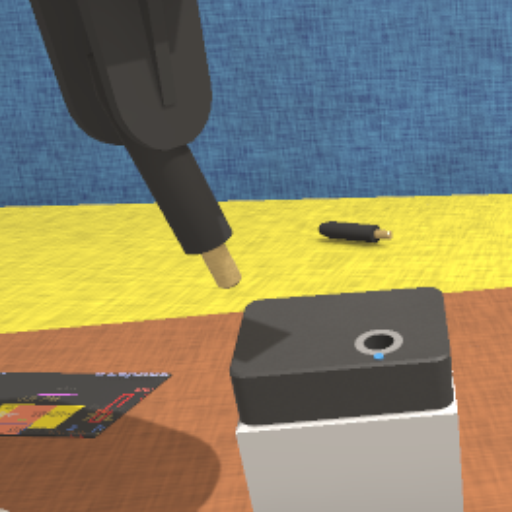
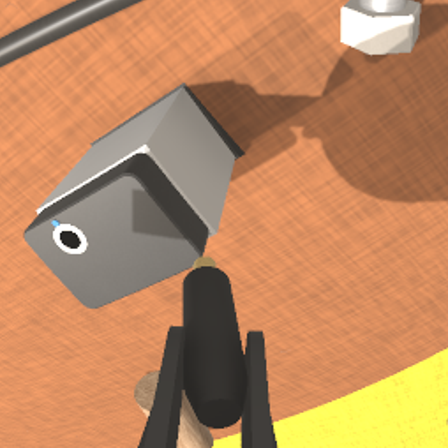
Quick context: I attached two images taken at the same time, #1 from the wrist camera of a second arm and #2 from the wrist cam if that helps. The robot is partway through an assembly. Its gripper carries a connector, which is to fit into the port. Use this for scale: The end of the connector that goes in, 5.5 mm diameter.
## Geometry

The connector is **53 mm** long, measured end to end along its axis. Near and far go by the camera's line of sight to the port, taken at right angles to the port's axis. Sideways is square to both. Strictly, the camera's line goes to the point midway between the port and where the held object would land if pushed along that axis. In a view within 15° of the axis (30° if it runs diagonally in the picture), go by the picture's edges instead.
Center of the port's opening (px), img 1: (378, 342)
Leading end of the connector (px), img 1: (231, 283)
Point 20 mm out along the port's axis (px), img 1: (369, 254)
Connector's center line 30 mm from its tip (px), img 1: (164, 160)
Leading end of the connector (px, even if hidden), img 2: (204, 264)
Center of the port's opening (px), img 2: (70, 239)
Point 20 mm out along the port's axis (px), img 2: (39, 283)
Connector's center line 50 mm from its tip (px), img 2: (218, 402)
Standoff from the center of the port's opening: 5.3 mm
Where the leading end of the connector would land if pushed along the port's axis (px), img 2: (207, 252)
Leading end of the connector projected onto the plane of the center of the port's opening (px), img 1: (235, 305)

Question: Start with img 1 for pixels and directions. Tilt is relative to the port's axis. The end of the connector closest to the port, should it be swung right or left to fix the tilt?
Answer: It should be swung left.

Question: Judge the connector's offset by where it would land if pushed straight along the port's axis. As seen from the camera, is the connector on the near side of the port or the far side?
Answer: far

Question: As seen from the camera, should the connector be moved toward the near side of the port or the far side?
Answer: near

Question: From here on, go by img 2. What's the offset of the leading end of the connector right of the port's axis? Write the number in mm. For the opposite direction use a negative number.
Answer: 33.7

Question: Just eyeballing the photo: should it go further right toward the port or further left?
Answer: It should go further left.
